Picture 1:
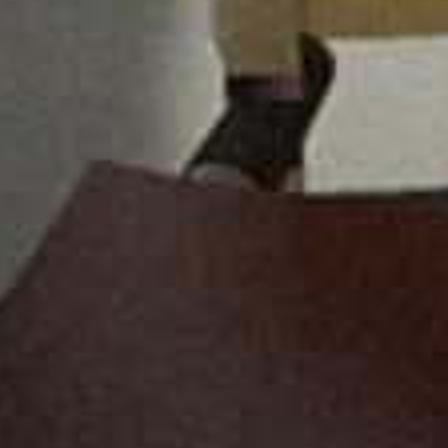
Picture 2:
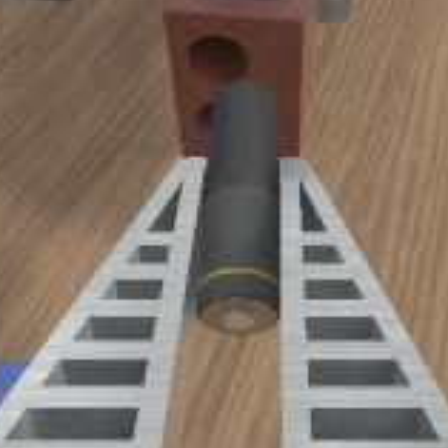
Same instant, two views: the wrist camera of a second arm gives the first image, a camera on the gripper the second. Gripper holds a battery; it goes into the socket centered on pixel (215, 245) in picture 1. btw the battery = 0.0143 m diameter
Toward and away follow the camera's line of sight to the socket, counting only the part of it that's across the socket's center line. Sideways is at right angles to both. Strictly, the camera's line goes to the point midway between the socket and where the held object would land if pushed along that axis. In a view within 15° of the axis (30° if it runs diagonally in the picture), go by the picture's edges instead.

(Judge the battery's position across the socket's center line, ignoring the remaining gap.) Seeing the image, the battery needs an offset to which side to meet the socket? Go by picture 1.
The right

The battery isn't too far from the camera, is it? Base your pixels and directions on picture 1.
Yes, it is.

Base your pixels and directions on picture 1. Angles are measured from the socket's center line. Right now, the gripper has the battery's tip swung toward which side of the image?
Left

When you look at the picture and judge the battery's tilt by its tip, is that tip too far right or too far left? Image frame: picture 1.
The tip is too far left.

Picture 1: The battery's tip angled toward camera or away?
toward

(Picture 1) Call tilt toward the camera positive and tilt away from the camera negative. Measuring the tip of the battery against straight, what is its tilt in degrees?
+6°
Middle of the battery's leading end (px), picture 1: [222, 198]
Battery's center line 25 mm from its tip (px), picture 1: [266, 122]
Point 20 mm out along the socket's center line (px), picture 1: [252, 155]
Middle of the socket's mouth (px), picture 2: [218, 60]
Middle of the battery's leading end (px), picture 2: [246, 105]
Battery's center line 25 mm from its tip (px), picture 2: [242, 199]
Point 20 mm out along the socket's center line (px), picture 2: [203, 121]
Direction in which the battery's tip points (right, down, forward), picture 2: [0.00, -0.77, 0.64]
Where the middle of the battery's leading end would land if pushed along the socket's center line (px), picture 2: [258, 45]
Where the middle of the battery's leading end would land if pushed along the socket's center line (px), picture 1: [185, 284]

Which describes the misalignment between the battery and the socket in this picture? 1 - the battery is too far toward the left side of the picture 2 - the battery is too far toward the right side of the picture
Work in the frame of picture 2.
2
